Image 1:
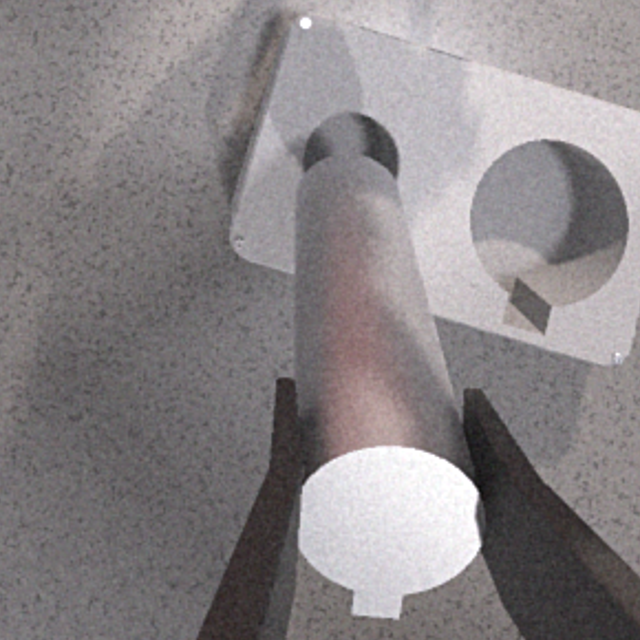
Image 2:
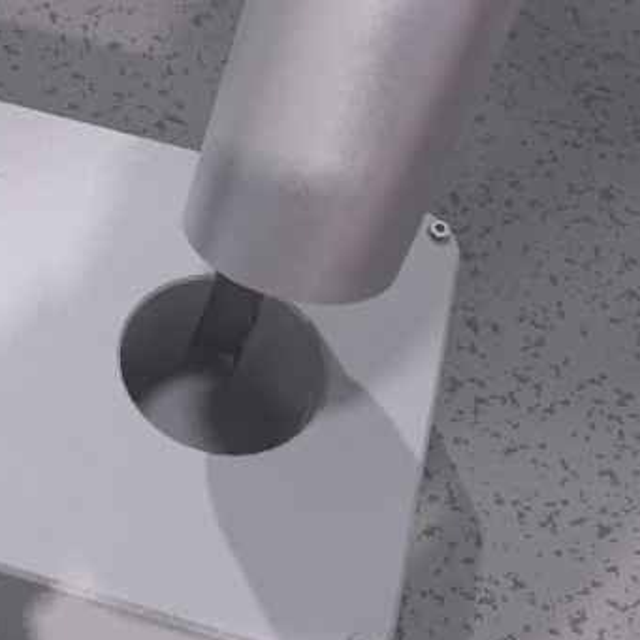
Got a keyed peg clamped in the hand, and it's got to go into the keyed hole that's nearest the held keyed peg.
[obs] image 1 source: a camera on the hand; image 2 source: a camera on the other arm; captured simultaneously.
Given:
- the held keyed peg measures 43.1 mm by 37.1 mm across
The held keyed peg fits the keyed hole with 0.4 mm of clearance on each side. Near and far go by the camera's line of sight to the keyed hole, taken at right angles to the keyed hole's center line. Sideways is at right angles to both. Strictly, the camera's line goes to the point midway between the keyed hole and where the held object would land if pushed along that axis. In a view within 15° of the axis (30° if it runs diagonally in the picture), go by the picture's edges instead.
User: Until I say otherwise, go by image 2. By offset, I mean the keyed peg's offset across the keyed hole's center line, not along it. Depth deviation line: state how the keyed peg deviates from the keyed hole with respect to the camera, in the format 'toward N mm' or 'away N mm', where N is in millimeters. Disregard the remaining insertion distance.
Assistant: away 10.6 mm

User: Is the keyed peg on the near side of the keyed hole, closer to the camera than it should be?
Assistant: No

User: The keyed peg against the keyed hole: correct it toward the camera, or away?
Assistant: toward the camera

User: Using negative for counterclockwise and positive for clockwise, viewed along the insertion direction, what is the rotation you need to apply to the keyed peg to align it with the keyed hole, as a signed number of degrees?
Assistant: +13°

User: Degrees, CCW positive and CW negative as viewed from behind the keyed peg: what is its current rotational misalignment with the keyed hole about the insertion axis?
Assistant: 13°

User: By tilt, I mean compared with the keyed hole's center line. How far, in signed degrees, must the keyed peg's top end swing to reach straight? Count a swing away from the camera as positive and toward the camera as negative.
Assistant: -20°

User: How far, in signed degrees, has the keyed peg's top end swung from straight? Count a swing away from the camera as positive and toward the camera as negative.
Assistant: +20°

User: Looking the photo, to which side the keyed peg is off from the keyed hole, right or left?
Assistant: Right

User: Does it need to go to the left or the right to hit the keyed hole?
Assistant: left
